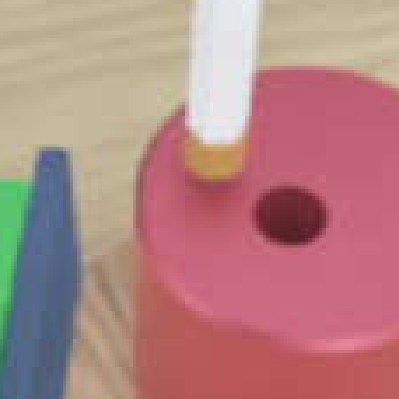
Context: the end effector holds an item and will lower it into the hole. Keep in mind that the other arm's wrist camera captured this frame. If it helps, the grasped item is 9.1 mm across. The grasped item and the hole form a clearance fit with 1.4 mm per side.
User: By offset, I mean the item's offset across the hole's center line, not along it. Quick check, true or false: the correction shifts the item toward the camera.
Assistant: True
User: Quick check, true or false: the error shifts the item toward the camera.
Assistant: False
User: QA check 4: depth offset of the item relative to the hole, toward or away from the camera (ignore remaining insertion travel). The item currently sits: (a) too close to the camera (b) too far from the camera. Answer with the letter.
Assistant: b
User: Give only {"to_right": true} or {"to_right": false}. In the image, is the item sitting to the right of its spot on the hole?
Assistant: {"to_right": false}
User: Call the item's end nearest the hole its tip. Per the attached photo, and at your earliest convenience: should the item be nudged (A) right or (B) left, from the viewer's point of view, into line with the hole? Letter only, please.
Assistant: A
